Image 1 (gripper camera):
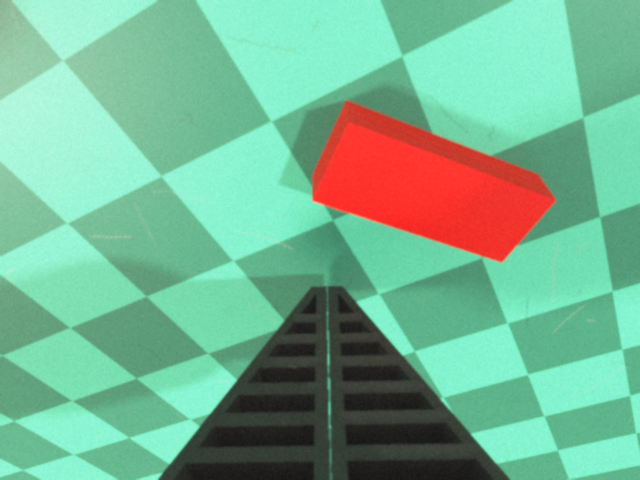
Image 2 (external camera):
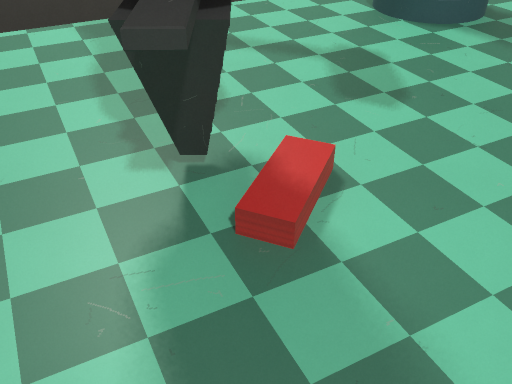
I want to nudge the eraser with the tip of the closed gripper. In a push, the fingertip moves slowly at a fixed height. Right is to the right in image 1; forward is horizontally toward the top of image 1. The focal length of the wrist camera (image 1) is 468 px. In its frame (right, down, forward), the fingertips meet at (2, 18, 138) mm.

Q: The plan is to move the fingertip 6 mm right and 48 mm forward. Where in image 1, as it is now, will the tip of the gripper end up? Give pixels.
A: (356, 155)

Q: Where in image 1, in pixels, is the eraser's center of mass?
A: (429, 187)

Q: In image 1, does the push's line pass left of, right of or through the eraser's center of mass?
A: Left of it

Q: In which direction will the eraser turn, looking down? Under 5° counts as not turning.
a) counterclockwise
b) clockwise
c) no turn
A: b
